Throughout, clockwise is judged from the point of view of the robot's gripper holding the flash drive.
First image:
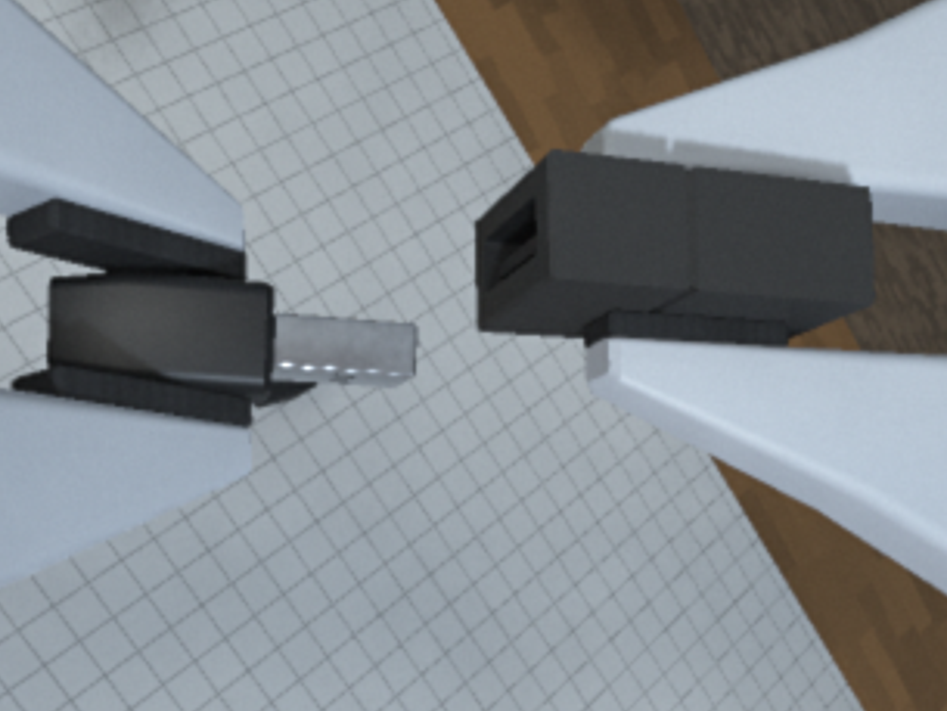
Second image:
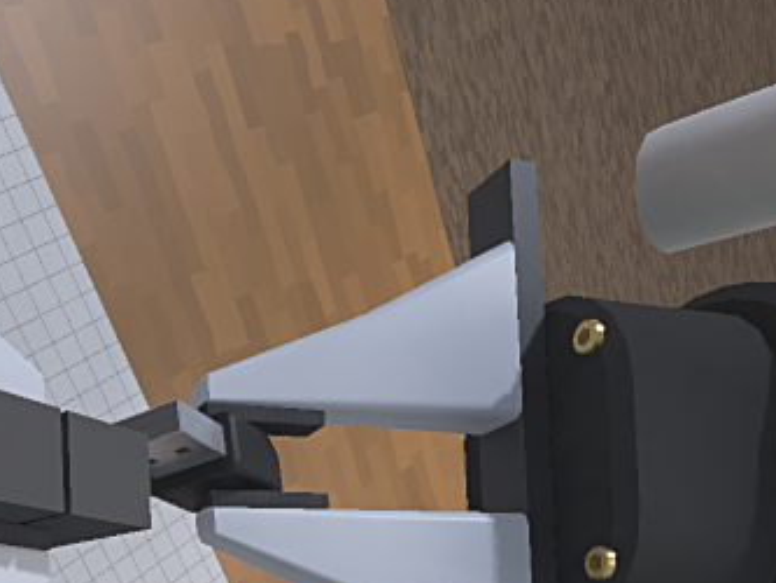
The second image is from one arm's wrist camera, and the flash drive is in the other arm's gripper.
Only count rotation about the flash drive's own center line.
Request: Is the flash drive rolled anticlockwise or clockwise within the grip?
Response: clockwise
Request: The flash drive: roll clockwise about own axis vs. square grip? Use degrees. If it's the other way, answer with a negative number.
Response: 7
